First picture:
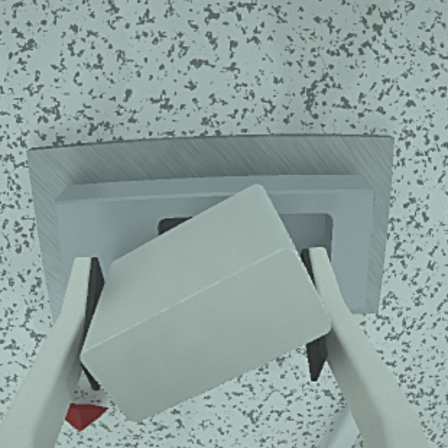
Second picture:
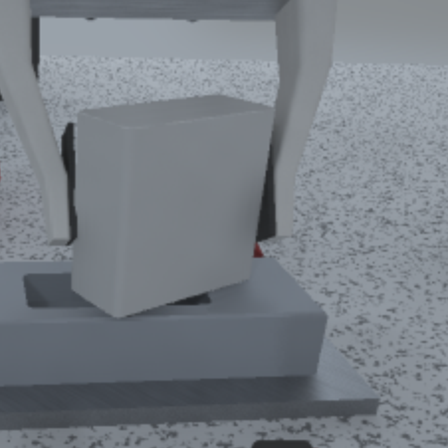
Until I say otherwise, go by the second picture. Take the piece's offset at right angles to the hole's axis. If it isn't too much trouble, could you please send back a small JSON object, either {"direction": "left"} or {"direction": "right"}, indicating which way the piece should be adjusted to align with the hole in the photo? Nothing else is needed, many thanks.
{"direction": "left"}
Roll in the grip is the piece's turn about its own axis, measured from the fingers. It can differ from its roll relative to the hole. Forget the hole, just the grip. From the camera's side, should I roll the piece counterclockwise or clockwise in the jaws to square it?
clockwise
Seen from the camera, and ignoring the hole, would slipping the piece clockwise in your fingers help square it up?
Yes
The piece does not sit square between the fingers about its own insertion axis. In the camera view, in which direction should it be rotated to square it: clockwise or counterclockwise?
Clockwise
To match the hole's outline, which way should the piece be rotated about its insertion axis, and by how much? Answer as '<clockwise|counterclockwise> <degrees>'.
clockwise 27
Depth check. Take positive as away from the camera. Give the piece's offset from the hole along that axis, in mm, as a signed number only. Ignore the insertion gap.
+3.0
